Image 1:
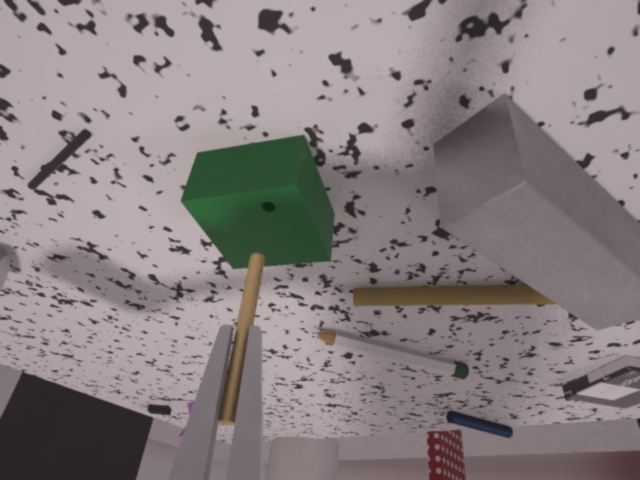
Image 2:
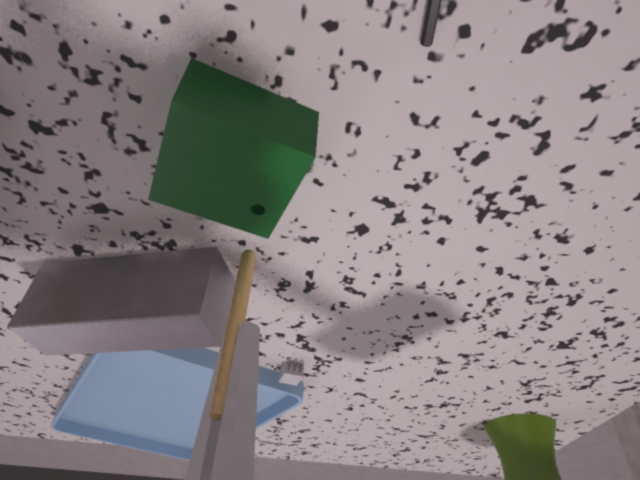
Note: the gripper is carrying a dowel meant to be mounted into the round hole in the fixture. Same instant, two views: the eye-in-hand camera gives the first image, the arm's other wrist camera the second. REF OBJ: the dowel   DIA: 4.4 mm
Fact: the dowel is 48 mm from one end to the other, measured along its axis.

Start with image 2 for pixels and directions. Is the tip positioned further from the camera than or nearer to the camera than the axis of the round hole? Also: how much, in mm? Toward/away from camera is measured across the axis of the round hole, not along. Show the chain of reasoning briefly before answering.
Image 2: tip at (249, 251), round hole at (257, 209)
Image 1: tip at (258, 253), round hole at (268, 206)
Let g be the gap along the axis, d the offset away from image 2's camera, and s the offset to the right in image 2
s ≈ -0.2 mm
In image 2 it looks 12.2 mm out along the axis: 0.72 g + 0.69 d = 12.2
In image 1 it looks 13.9 mm out along the axis: 0.78 g - 0.4 d - 0.49 s = 13.9
Solving: g = 17.4 mm, d = -0.5 mm
=> nearer, 0.5 mm
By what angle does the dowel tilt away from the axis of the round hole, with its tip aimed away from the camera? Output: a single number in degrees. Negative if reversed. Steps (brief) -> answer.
If it were straight, the dowel would be seen about 51° from end-on
It's seen about 52° from end-on
Its tail end leans 52 - 51 = 1° further from the camera, so its tip points nearer to the camera
=> -1
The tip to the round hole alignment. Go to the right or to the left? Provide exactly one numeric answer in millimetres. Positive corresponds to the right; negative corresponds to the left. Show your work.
Tip at (249, 251), round hole at (257, 209)
Gap along the axis ≈ 17.5 mm
Pushed straight in, it lands at (257, 208)
Its miss has a component of 0.7 px to the left
Scale that way ≈ 3.2 px/mm
Offset = 0.7 / 3.2 = 0.2 mm
=> 0.2
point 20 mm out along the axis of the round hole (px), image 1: (258, 260)
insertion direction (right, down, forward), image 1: [0.09, -0.81, 0.58]
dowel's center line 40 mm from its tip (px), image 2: (224, 384)
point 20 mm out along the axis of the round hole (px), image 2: (248, 259)
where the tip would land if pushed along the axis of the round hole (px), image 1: (267, 207)
